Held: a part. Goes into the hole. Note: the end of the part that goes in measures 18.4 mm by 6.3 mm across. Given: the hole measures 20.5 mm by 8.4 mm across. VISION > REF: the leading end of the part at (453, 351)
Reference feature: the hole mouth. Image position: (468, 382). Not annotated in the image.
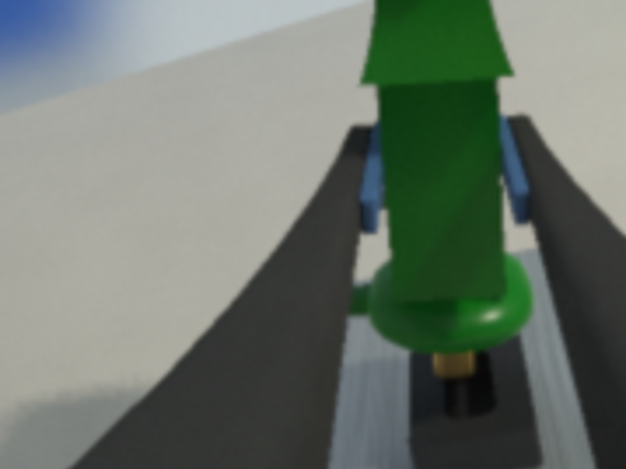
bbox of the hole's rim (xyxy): [442, 350, 495, 419]
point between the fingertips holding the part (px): (440, 130)
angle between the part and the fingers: 90°
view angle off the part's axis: 61°
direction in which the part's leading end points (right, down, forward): [0.06, 0.94, 0.34]
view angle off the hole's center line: 59°
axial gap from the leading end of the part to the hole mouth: 3 mm
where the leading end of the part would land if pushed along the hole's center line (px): (457, 368)

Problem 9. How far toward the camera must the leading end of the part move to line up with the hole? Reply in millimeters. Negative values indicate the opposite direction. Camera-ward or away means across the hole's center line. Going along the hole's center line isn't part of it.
5

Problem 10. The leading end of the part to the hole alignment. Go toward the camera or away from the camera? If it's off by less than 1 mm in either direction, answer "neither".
toward

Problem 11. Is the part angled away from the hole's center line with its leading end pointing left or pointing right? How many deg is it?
left, 8°

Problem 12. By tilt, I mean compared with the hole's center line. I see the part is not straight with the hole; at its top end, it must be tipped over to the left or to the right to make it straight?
It must be tipped to the left.

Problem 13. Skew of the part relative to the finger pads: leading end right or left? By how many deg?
0°
